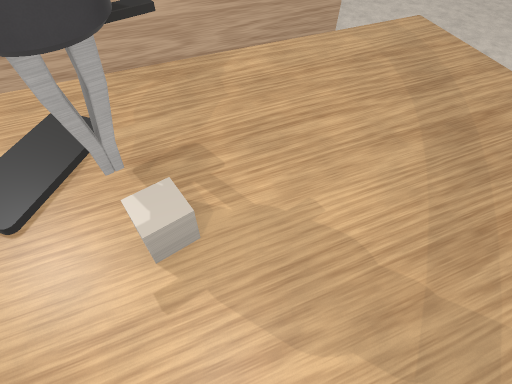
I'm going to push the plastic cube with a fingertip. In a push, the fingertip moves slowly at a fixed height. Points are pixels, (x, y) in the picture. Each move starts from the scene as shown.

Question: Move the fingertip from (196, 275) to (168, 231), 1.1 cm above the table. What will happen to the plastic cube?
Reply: It slides along with almost no turn.

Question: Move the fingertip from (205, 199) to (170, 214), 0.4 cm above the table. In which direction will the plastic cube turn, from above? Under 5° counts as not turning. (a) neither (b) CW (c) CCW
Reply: c

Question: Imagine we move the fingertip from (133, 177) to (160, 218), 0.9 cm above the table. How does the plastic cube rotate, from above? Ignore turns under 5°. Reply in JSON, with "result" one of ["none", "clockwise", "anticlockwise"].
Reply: {"result": "none"}
